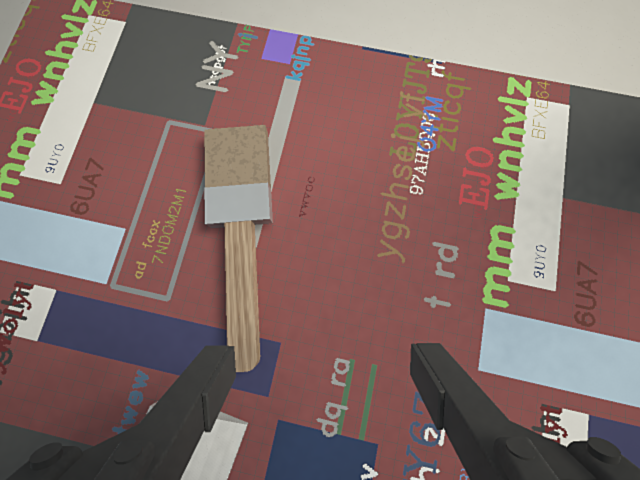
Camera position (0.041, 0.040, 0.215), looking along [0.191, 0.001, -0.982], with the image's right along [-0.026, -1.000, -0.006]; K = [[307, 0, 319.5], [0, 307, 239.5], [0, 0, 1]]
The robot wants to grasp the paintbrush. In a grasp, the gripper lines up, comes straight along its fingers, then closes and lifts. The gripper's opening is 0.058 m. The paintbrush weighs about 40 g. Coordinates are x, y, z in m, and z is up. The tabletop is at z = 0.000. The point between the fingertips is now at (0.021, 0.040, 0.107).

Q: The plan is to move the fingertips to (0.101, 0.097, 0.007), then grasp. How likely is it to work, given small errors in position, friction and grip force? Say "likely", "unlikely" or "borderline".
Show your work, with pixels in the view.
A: Open fingertips: (197, 215) and (279, 214)
Their height above the table: 0.007 m
Way in: clear.
The fingers overlap it by 0.008 m from their tips.
Width at the pads: 0.044 m
Once gripped, the pads press on it head-on.
Weight: about 40 g
Center of mass: (239, 220)
The pads can hold that.
Answer: likely
